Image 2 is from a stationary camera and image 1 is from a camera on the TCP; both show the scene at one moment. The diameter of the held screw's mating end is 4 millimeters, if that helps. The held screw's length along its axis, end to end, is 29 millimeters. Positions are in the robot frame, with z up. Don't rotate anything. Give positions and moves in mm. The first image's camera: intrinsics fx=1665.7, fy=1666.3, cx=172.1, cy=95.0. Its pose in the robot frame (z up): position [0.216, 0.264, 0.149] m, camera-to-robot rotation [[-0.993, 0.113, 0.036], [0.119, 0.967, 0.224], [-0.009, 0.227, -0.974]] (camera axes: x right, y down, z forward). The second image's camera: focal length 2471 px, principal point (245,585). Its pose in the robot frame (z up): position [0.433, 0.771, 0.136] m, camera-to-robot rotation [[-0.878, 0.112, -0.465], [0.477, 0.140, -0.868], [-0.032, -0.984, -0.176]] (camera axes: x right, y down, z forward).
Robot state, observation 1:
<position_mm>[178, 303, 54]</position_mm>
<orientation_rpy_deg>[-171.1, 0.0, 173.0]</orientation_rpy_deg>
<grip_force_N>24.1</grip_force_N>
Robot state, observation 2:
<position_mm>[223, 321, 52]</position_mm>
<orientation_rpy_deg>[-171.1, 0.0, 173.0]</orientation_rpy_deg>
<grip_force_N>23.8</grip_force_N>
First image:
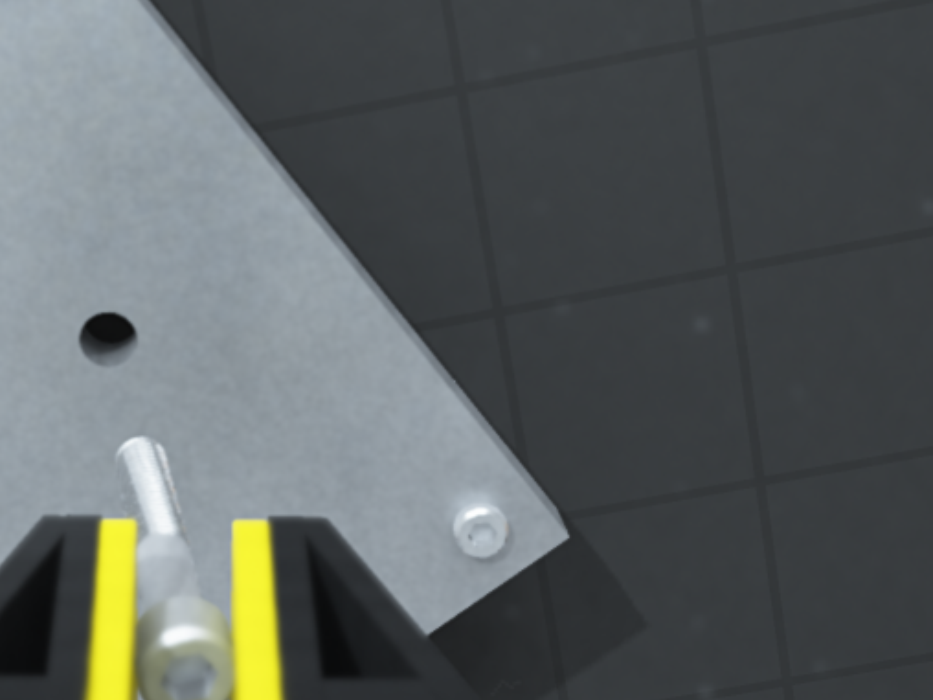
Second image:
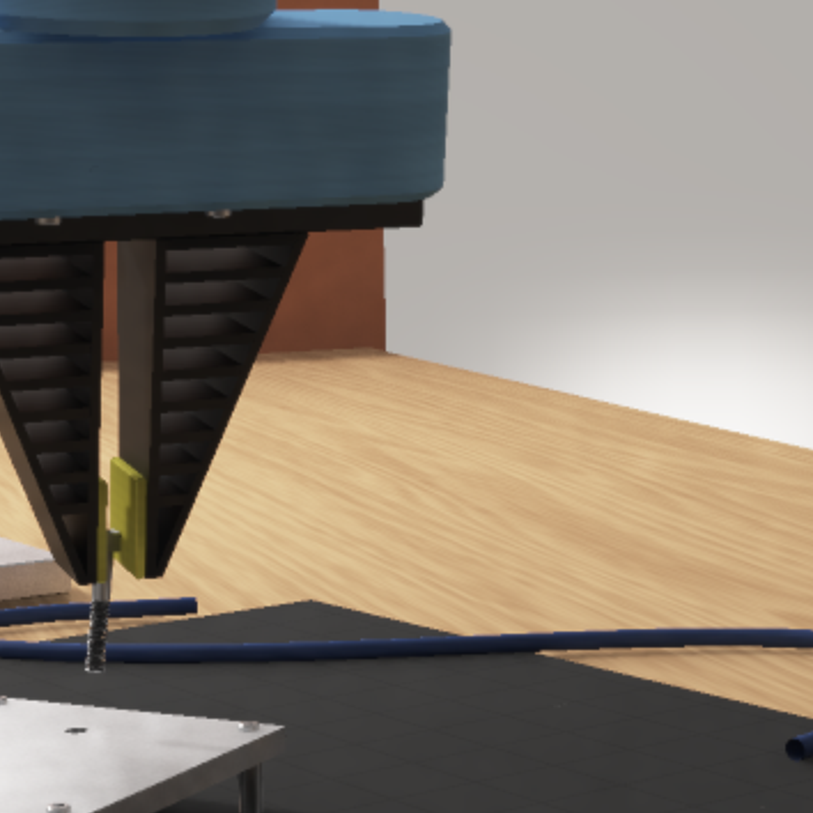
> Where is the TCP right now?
[223, 321, 52]
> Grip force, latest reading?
23.8 N
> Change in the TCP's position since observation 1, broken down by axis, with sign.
[45, 18, -2]
